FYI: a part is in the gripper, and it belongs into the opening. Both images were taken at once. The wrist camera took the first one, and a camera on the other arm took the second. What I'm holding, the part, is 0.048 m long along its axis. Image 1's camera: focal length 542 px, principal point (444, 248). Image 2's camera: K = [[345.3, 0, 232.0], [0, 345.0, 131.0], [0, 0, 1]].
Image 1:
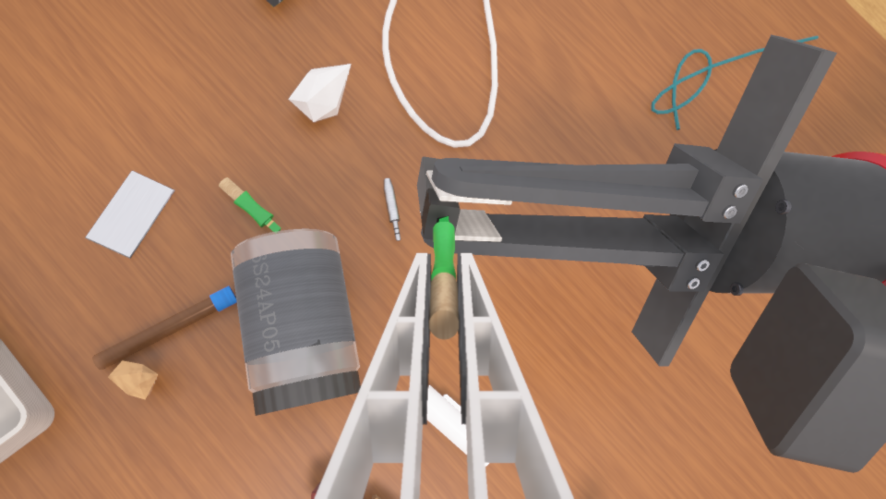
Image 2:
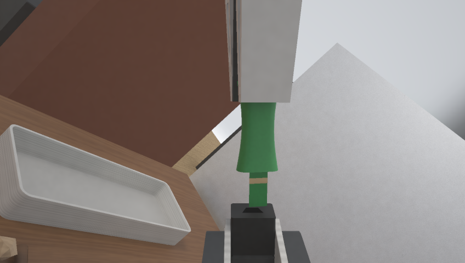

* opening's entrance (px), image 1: (441, 223)
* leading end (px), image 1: (444, 223)
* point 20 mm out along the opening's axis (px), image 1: (448, 259)
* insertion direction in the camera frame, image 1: [-0.10, -0.52, 0.85]
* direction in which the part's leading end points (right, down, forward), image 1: [0.00, -0.50, 0.87]
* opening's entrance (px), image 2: (252, 210)
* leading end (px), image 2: (256, 205)
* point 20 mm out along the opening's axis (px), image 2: (253, 139)
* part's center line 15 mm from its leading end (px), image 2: (257, 150)
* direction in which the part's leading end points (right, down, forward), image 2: [-0.01, 0.99, 0.11]
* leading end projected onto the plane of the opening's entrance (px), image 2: (256, 210)
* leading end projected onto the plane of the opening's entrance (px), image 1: (443, 220)
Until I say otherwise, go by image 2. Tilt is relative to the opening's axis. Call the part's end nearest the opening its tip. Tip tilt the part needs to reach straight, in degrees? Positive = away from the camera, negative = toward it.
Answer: +6°
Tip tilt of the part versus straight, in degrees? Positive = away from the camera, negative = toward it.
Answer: -6°
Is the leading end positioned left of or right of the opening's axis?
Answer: right
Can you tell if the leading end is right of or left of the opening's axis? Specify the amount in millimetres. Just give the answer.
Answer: right, 1.1 mm
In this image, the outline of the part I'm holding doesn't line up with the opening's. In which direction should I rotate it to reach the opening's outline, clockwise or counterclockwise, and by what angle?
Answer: Clockwise, 12°.
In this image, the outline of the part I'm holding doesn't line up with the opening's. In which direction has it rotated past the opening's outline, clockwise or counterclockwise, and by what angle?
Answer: Counterclockwise, 12°.
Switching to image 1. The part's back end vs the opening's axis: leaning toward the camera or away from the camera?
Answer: toward
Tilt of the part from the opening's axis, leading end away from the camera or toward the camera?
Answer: away
